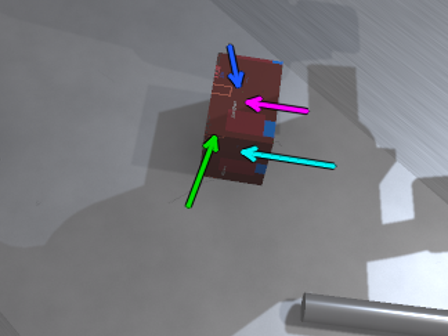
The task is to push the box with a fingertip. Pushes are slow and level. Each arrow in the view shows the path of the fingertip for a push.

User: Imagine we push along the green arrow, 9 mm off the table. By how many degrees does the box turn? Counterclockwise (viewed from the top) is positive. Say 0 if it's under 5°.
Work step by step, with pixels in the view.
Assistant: The push goes from (188, 205) to (214, 137).
In the view, it goes mostly up.
The center of mass is at (240, 119). Projected to the push's height, it's at (237, 134).
The push's line passes left of the center of mass.
Pushing up, left of the center of mass, turns it clockwise.
Answer: -30
